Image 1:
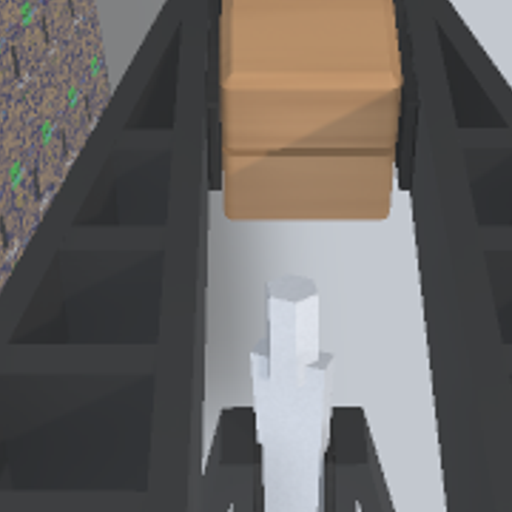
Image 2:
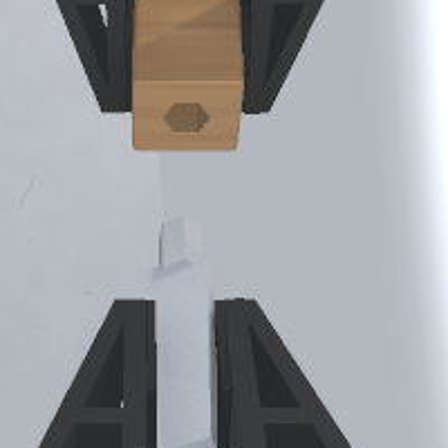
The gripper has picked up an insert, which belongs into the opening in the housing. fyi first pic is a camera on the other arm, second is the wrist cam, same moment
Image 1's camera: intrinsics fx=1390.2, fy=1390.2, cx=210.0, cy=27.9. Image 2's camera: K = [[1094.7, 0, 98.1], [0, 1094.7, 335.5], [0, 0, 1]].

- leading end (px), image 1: [291, 288]
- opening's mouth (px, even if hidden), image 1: [304, 164]
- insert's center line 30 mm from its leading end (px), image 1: [293, 464]
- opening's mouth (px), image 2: [186, 118]
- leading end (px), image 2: [180, 234]
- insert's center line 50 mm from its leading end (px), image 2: [188, 426]
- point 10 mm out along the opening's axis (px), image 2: [186, 159]
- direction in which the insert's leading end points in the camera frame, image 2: [0.04, -0.61, 0.80]
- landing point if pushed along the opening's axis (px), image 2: [179, 121]
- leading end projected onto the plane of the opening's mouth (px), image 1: [294, 160]
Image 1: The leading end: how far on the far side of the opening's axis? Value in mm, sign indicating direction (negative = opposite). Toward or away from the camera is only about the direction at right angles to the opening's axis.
1
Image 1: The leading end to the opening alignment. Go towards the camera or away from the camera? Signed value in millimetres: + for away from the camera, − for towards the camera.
-1
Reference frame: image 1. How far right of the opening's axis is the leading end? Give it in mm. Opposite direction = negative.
-1
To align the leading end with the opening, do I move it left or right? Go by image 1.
right
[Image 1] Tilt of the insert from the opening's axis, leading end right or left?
left
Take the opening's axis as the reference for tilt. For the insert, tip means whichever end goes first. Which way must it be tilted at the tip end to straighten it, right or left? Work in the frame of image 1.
right
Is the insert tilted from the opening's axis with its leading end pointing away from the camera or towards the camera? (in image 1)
away
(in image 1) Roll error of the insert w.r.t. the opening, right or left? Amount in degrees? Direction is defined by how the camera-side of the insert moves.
left, 23.1°
